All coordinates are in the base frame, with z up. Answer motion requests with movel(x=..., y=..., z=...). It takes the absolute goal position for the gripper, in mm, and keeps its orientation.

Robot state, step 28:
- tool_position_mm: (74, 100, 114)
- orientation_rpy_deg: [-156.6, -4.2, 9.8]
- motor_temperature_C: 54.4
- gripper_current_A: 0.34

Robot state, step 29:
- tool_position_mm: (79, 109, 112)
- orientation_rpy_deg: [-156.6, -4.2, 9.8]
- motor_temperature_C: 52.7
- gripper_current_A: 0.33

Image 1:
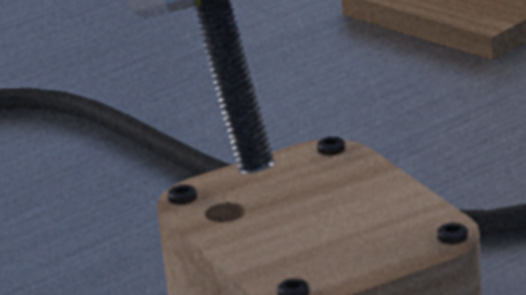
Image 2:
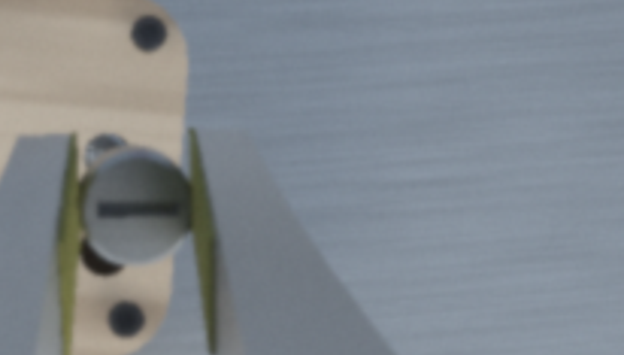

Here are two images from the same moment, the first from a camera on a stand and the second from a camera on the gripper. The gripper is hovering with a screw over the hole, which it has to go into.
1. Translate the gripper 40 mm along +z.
movel(x=79, y=109, z=152)
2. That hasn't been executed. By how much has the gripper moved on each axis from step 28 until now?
(5, 9, -2)
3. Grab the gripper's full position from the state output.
(79, 109, 112)
